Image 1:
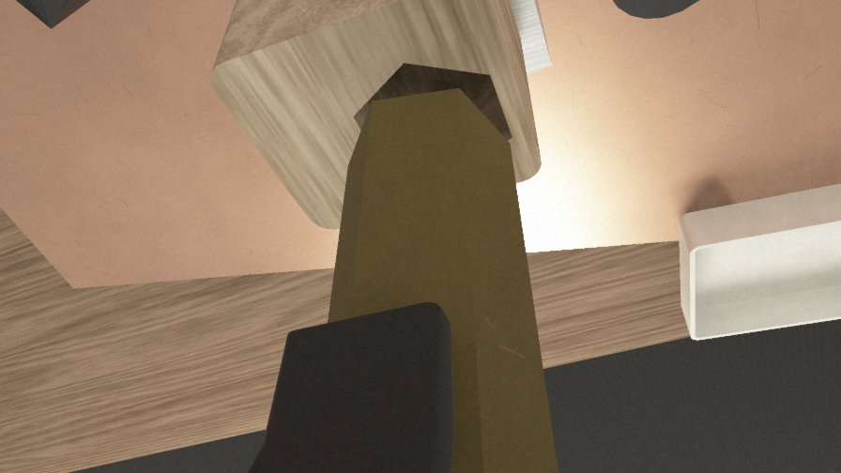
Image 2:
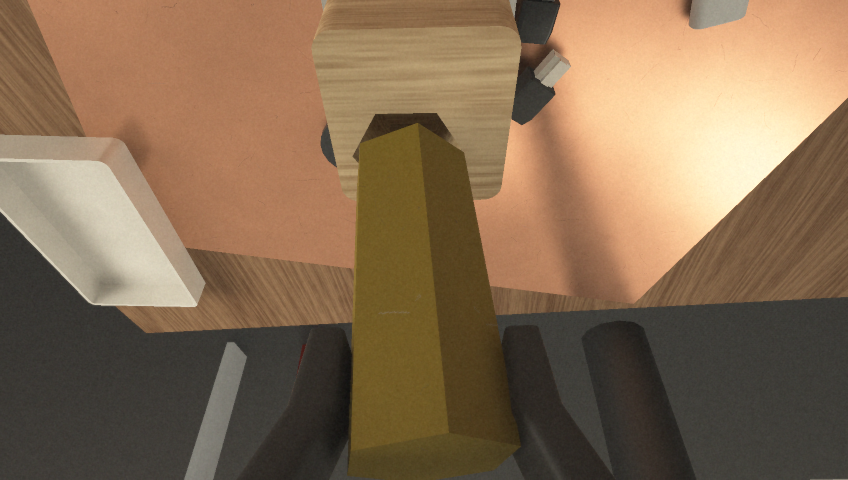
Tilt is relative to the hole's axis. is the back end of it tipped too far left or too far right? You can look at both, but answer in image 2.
right

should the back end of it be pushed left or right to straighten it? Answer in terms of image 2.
left

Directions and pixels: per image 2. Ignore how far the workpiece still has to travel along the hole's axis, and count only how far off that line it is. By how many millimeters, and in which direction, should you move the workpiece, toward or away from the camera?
1.5 mm away from the camera

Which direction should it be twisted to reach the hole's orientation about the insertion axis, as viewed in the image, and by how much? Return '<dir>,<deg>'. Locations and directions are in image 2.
clockwise,19.3

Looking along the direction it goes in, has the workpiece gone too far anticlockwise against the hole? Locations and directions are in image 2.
Yes
